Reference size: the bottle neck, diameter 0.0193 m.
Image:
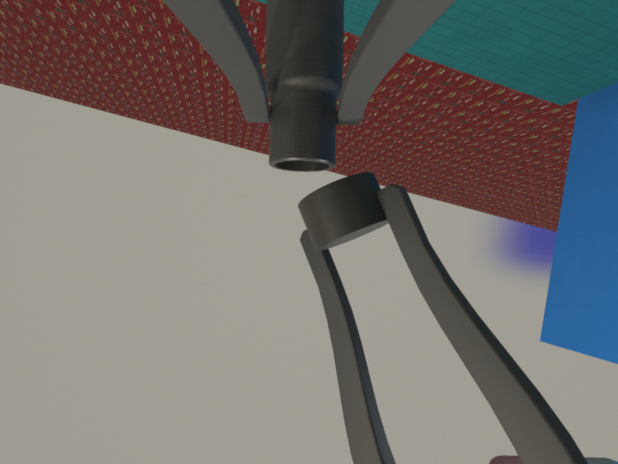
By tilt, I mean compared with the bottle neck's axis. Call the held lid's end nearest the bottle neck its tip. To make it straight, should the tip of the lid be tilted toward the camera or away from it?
The tip should be tilted 6° toward the camera.

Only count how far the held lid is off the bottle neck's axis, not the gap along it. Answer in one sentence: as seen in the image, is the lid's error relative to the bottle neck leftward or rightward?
Its error is rightward.

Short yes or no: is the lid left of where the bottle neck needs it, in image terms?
No

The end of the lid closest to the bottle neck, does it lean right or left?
It leans left.

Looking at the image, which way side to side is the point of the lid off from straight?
Left
